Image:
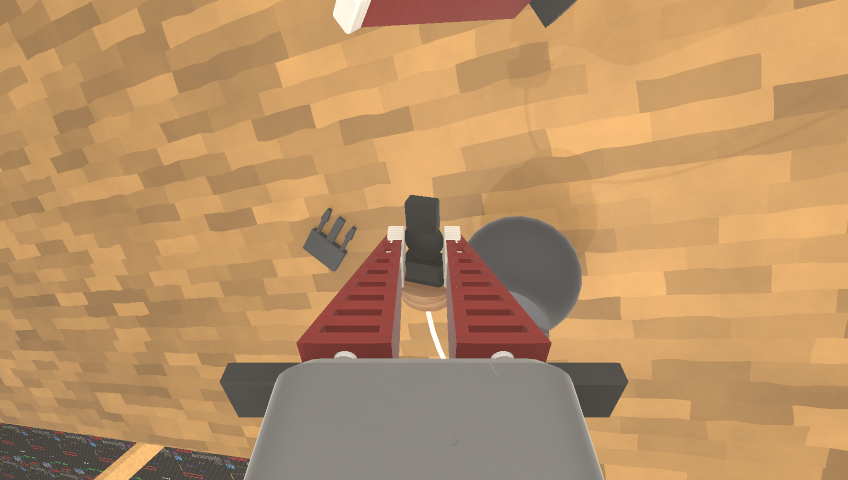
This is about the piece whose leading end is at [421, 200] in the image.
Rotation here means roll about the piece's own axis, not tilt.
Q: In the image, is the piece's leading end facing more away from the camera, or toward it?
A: toward
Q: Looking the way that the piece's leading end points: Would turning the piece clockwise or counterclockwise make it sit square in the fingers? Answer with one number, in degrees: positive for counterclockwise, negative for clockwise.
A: -18.8
